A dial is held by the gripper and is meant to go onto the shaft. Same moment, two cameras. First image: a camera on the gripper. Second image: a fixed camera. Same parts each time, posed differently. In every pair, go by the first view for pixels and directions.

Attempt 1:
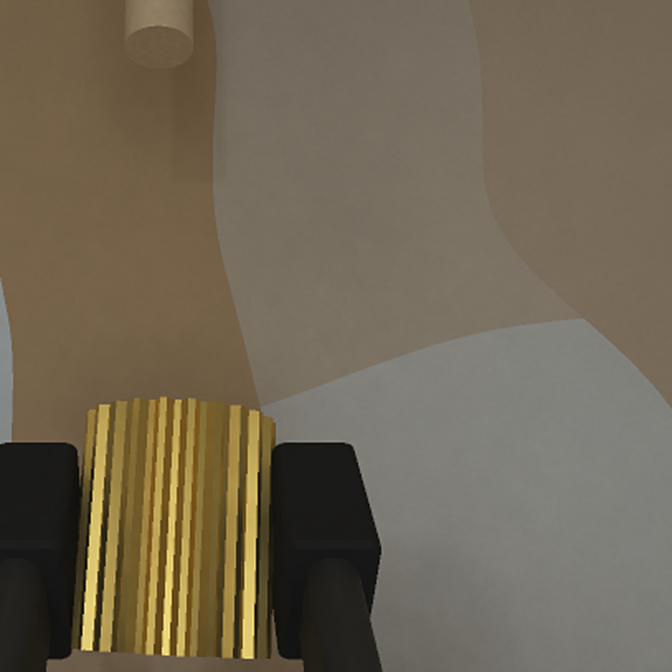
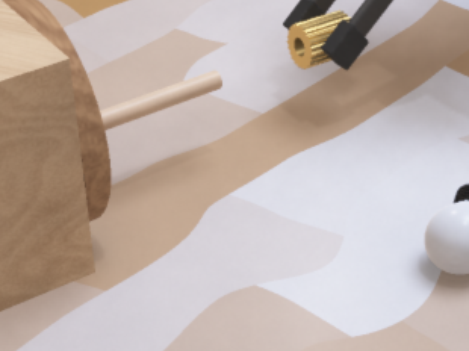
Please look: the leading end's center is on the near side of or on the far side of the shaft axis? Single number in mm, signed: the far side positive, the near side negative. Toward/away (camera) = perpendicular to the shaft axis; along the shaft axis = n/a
0.2

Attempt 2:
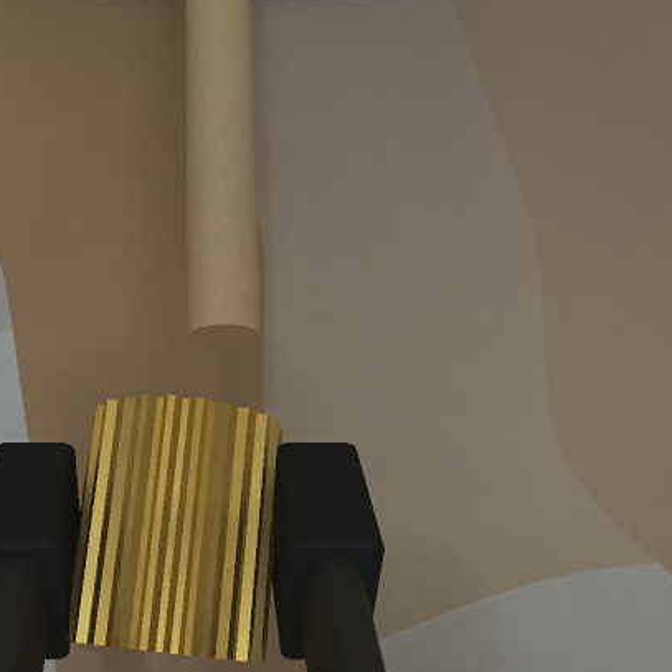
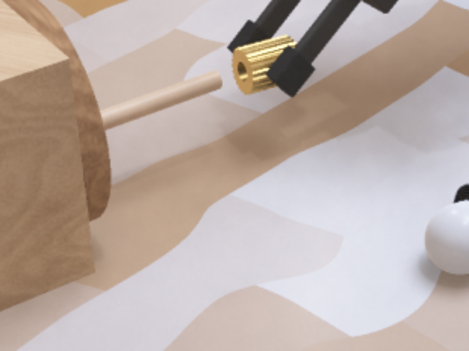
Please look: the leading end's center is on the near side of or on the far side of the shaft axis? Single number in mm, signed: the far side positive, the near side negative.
-2.1

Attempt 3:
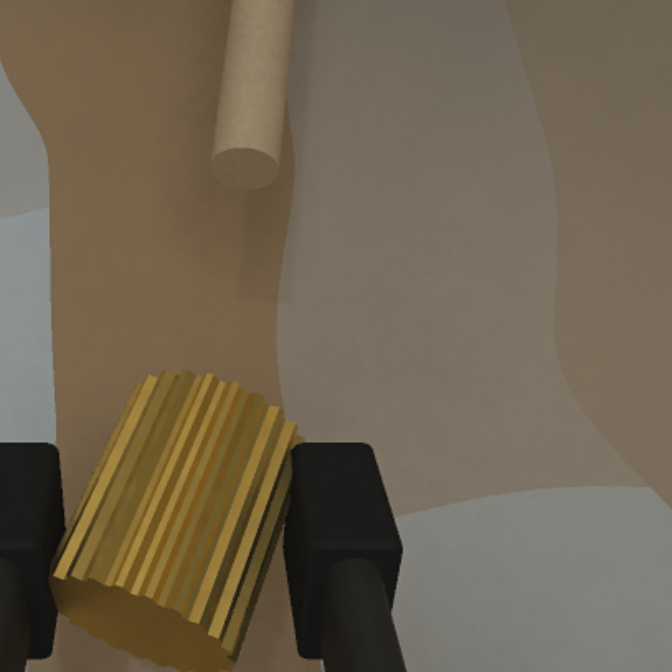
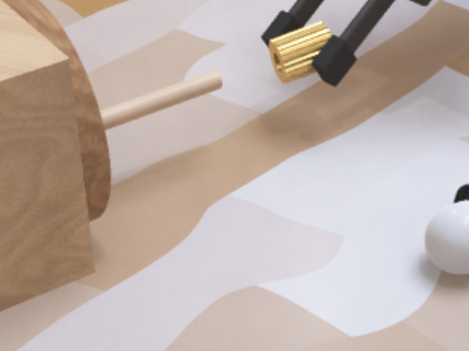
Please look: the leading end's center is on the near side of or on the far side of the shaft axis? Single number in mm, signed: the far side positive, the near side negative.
2.2

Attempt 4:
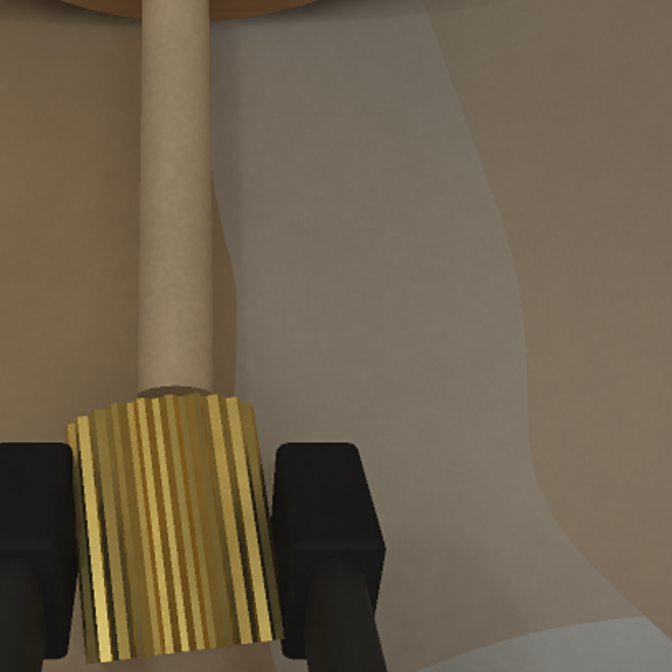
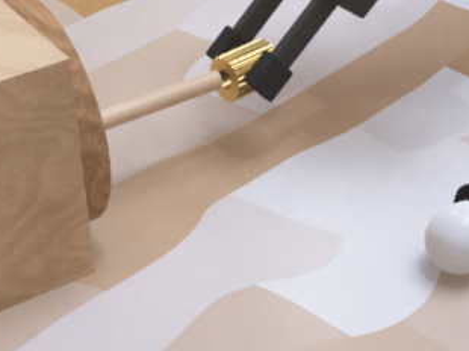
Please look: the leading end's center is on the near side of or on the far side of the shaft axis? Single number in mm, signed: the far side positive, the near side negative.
0.2

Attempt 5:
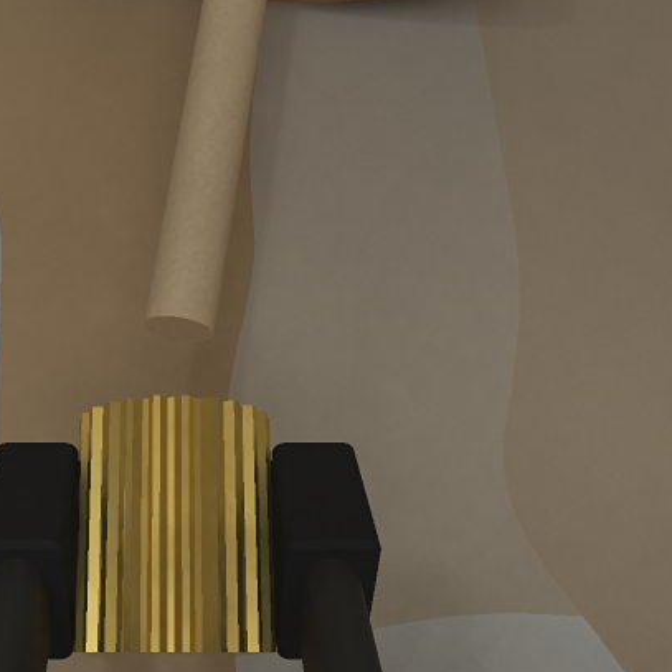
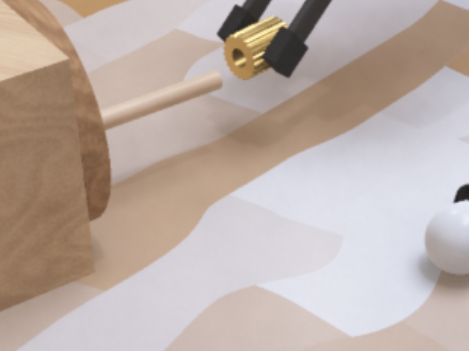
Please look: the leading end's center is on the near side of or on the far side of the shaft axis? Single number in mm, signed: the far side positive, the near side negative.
-5.3

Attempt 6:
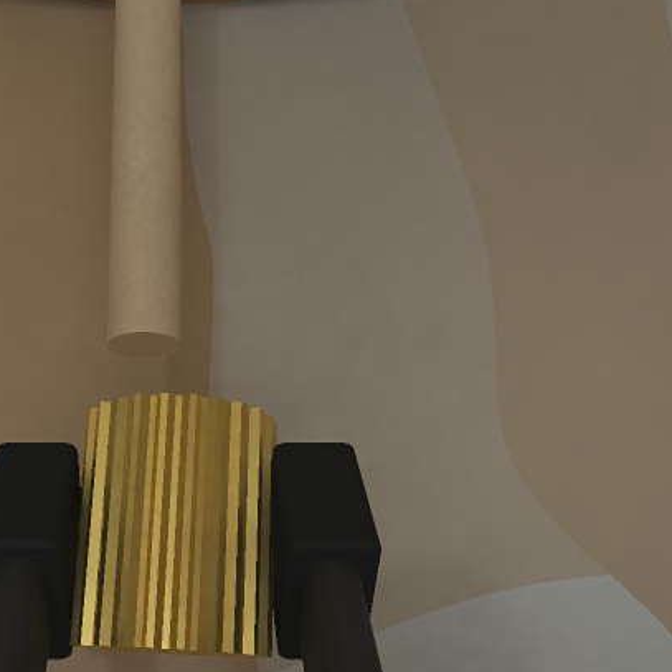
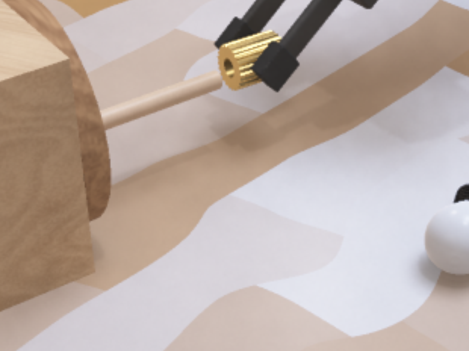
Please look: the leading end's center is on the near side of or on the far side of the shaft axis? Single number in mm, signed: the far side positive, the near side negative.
-0.8
